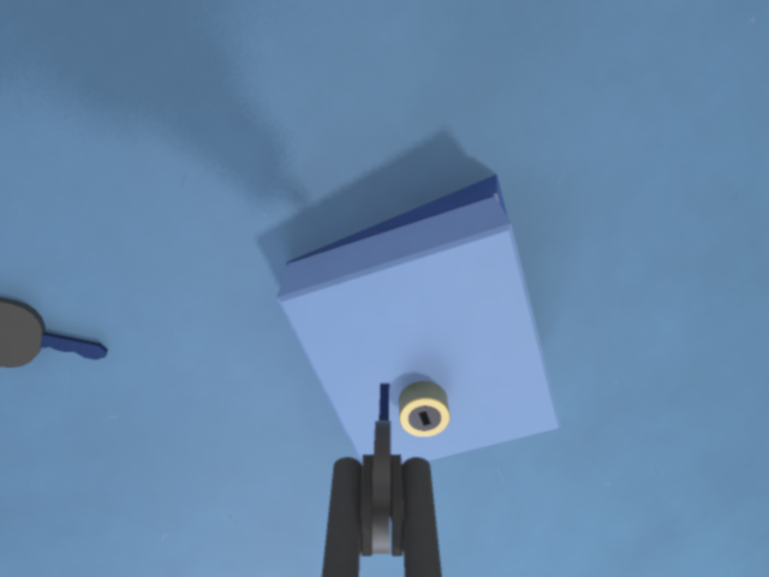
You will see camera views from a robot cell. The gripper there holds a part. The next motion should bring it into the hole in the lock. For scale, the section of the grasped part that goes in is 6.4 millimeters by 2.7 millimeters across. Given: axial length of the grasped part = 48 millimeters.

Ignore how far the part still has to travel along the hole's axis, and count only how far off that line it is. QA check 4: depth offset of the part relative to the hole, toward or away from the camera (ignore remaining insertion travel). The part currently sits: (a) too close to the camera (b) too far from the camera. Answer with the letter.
a

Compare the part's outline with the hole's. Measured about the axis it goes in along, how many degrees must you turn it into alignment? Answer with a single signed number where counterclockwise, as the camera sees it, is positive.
+19 degrees

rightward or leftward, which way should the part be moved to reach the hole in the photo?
rightward
